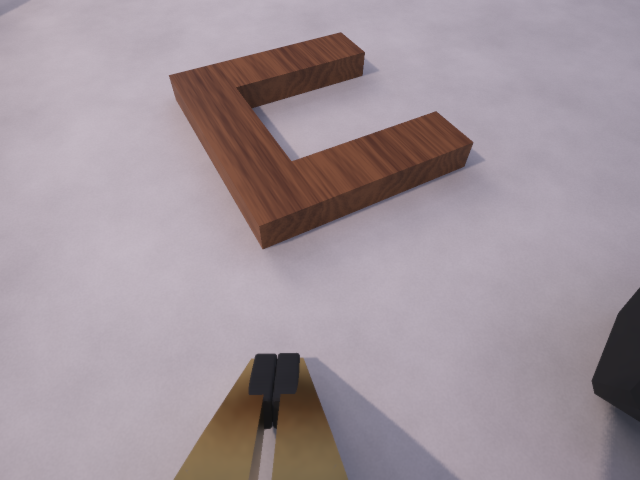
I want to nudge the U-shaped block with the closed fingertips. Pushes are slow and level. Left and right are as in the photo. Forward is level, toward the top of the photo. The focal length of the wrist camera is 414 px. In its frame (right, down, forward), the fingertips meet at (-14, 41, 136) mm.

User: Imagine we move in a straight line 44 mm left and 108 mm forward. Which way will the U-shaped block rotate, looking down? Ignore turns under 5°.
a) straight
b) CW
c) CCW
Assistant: a
